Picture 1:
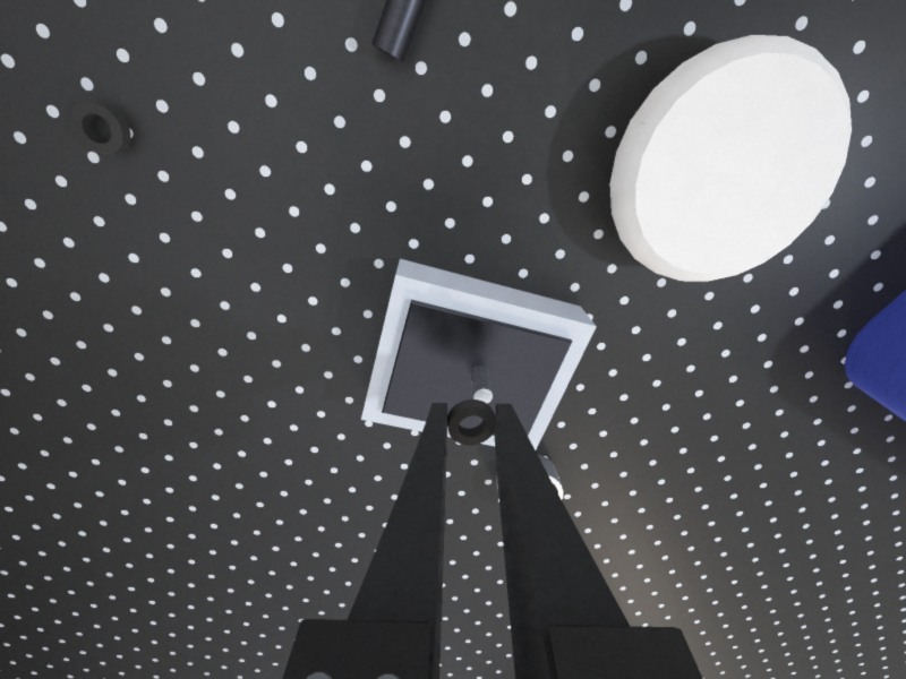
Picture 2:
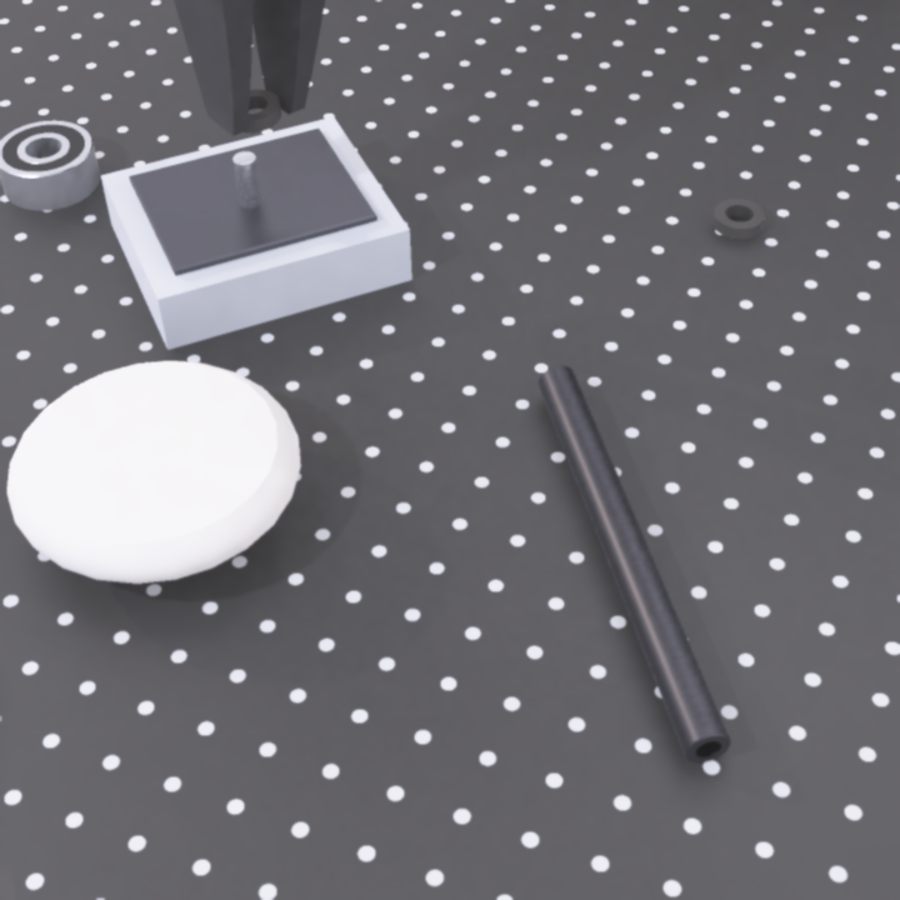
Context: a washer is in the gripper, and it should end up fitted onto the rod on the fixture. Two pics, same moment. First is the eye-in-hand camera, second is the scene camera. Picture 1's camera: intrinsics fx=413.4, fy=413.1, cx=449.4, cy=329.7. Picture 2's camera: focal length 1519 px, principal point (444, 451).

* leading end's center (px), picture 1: (470, 417)
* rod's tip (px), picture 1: (483, 396)
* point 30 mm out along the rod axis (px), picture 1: (495, 465)
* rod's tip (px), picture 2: (244, 158)
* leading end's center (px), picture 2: (255, 117)
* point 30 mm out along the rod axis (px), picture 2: (230, 60)
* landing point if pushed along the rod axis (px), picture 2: (259, 151)
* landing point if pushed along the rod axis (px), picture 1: (467, 397)

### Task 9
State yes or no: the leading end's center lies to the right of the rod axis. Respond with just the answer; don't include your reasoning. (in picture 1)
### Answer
no

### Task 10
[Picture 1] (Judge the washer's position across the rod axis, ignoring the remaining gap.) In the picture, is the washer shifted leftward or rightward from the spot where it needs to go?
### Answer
It's shifted leftward.

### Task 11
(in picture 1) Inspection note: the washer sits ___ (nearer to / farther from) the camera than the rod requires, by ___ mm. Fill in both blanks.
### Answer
Nearer to, 0.7 mm

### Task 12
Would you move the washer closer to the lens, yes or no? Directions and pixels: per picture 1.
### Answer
No

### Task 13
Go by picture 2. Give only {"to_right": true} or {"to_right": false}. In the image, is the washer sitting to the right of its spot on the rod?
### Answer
{"to_right": true}

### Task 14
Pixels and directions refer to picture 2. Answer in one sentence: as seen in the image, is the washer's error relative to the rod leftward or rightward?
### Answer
Its error is rightward.

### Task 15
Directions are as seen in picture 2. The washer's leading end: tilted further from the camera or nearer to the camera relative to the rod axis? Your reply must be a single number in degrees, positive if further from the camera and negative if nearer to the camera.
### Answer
1
